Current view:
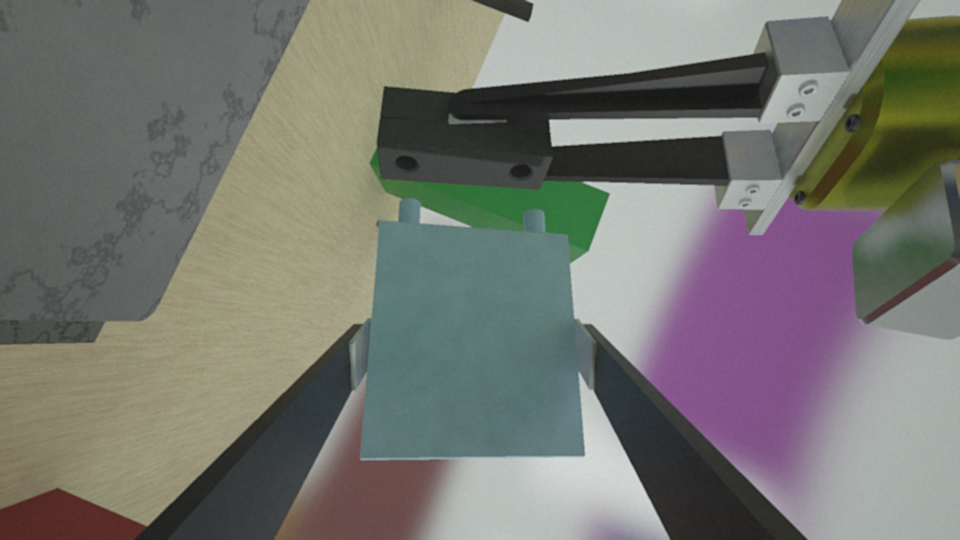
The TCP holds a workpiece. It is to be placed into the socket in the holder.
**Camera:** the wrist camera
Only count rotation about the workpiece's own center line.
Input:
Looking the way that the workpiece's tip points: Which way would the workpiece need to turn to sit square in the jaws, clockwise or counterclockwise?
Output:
Counterclockwise
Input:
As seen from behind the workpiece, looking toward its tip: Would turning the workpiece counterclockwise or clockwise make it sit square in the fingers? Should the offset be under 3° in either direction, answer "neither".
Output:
Counterclockwise
